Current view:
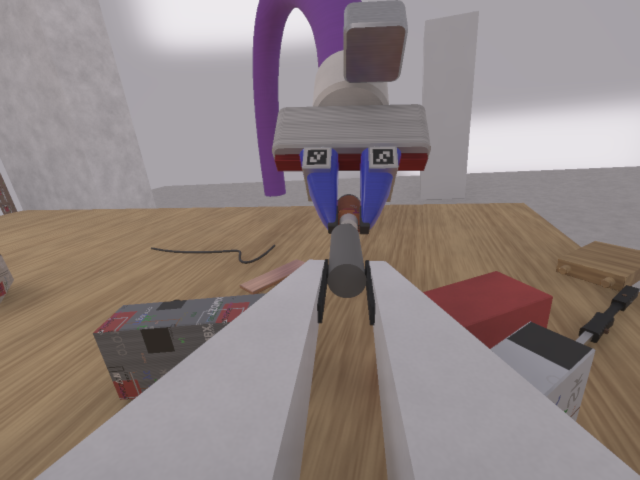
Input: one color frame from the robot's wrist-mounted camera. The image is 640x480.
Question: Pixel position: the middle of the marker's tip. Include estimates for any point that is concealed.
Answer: [348, 231]
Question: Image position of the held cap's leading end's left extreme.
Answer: [330, 236]
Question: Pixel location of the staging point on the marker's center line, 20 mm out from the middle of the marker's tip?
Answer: [348, 244]
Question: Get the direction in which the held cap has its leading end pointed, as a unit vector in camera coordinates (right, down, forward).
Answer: [0.06, -0.36, 0.93]
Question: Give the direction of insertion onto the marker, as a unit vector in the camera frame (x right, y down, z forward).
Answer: [0.09, -0.35, 0.93]
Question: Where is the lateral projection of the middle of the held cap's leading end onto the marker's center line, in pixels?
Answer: [348, 238]
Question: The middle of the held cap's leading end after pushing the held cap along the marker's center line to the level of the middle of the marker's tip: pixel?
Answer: [345, 230]
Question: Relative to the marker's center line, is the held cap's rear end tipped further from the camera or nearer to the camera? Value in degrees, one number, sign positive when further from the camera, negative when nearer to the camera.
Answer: 1
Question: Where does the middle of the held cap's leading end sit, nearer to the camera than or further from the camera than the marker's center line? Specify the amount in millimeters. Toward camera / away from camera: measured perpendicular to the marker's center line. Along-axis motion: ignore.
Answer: nearer, 1.0 mm
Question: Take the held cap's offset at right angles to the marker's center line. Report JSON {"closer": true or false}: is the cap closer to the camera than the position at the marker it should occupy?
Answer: {"closer": true}
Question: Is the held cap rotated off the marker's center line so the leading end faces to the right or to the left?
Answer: left
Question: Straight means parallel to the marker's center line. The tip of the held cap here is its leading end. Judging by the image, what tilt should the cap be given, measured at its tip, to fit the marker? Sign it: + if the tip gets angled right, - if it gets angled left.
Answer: 2°
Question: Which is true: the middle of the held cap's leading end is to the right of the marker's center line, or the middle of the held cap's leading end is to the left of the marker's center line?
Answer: left
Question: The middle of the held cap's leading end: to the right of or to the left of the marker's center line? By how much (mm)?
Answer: left, 1.9 mm
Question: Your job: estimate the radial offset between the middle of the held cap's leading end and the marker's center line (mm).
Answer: 2.2 mm
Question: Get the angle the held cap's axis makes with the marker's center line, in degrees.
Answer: 2 degrees
